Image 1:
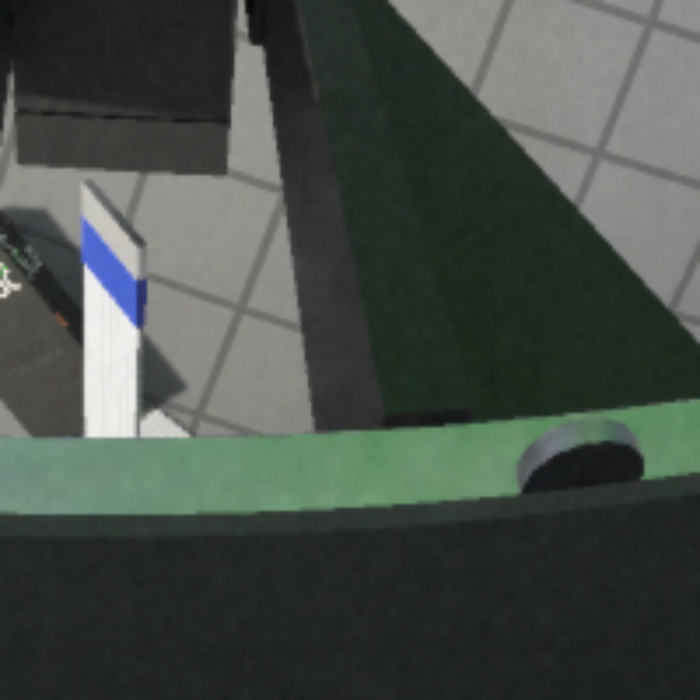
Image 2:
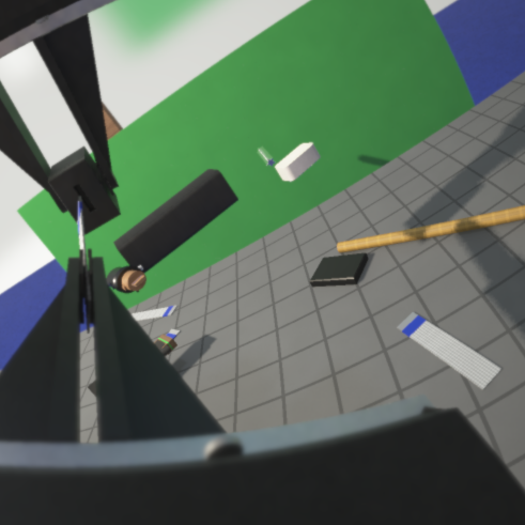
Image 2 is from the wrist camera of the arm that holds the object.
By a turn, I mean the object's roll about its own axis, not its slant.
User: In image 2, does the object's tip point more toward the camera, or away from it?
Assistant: Away
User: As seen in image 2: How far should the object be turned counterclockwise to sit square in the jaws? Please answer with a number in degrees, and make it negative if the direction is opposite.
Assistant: 2
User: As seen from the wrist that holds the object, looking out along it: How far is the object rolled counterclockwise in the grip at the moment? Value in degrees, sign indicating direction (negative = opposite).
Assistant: -2
